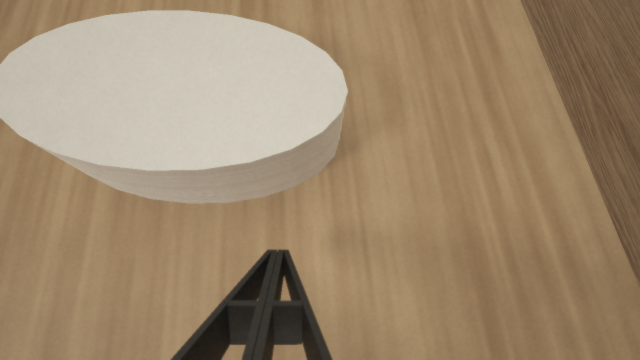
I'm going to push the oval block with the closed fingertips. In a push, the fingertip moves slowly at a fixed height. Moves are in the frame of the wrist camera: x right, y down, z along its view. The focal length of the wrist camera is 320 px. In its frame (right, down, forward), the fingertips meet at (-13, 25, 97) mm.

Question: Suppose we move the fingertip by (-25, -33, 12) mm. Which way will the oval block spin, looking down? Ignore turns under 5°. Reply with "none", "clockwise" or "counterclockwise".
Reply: none

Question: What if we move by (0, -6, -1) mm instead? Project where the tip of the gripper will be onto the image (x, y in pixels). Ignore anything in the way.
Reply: (278, 241)
